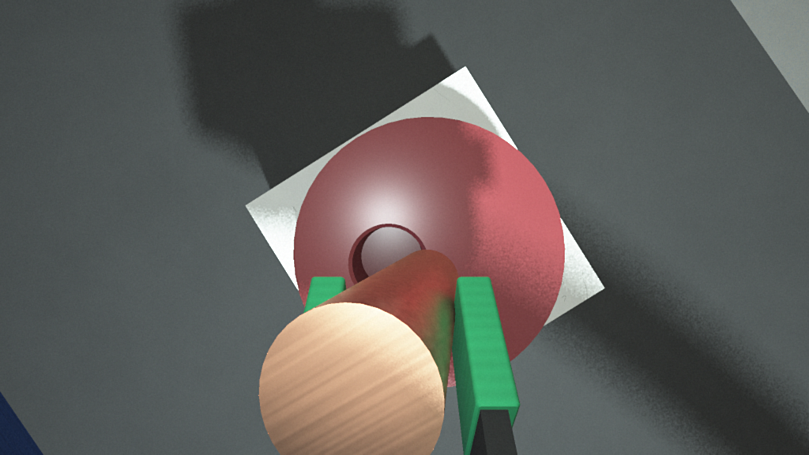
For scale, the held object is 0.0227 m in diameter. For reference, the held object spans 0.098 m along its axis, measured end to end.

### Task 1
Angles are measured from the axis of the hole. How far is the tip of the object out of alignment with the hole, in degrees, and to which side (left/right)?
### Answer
8 degrees, right
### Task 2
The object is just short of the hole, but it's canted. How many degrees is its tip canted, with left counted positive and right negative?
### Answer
-8°
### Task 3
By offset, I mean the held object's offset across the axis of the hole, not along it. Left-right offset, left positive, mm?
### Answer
-14 mm
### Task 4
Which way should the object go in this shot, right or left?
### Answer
It should go left.
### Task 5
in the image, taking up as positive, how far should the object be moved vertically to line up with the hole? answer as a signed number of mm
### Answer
+5 mm
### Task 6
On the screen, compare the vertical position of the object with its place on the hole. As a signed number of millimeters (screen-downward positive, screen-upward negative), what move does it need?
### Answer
-5 mm
